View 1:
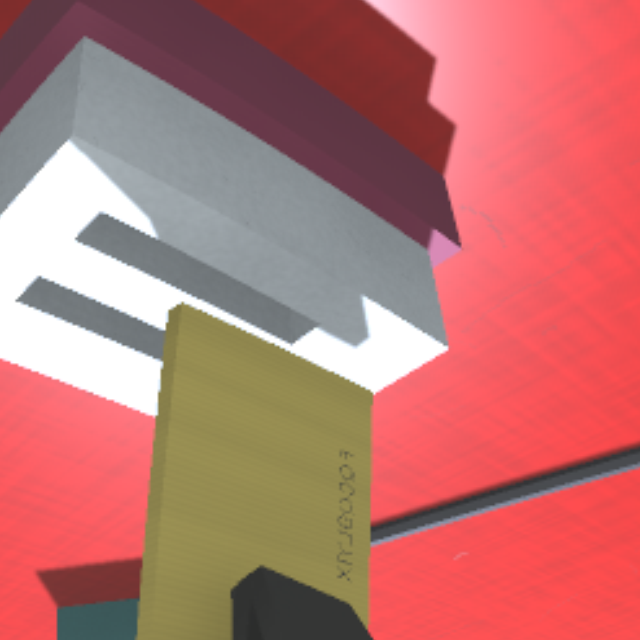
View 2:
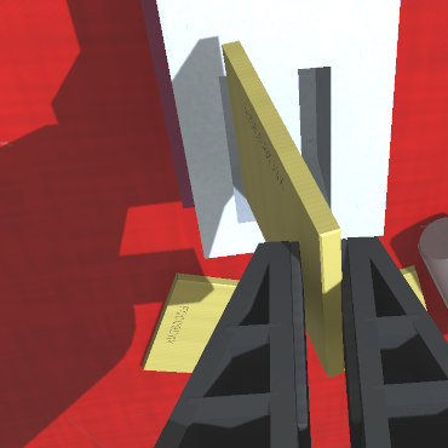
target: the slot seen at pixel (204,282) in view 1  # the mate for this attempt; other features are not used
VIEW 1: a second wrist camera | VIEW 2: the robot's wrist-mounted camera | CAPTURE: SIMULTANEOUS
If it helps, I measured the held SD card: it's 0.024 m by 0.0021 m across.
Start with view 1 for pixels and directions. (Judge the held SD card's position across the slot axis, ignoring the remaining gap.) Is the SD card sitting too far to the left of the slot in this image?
No
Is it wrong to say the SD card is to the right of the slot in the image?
No
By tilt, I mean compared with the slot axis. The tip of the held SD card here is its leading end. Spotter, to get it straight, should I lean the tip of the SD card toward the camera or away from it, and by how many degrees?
Away from the camera, 8°
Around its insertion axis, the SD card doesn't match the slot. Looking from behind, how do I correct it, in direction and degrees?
Clockwise by 2°
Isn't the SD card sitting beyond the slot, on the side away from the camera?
Yes
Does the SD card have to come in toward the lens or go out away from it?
in
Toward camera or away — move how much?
6 mm toward the camera.
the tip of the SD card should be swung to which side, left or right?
left
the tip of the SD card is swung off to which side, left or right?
right
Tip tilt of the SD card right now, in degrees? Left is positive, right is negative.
-7°
